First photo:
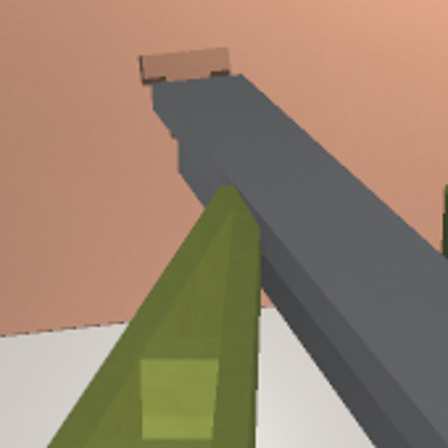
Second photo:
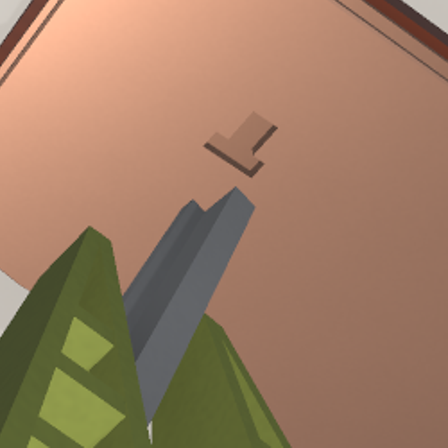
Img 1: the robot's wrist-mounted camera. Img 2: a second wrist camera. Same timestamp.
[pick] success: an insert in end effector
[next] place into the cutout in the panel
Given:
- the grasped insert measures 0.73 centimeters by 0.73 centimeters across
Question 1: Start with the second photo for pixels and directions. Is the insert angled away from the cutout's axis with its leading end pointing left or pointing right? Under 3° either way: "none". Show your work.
Leading end at [224, 214]
20 mm back along its center line: [173, 304]
If it were straight, that would be at [234, 339]
The difference has a component of 57.1 px left
At about 10.6 px/mm, that's 57.1 / 10.6 = 5.4 mm
Its rear end leans asin(5.4 / 20) = 16° that way, so its leading end points right
So: Right
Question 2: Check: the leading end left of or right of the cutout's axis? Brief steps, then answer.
Leading end at [224, 214], cutout at [246, 141]
Gap along the axis ≈ 14.7 mm
Pushed straight in, it lands at [218, 148]
Its miss has a component of 28.7 px left
Scale that way ≈ 7.63 px/mm
Offset = 28.7 / 7.63 = 3.8 mm
So: Left
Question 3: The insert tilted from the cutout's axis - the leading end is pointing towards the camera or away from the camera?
Away
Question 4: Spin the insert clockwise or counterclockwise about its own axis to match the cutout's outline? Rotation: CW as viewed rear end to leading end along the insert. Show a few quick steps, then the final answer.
Across its leading end, its midline runs from [202, 190] to [245, 237]
Matched to the cutout, that would run from [200, 193] to [247, 235]
So it's rolled about 6° clockwise
So: Counterclockwise
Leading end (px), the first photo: [198, 124]
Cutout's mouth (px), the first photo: [188, 94]
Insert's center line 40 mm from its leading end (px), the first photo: [402, 363]
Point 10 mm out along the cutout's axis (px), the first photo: [179, 139]
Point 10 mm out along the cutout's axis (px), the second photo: [252, 183]
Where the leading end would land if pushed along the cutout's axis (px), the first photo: [209, 58]
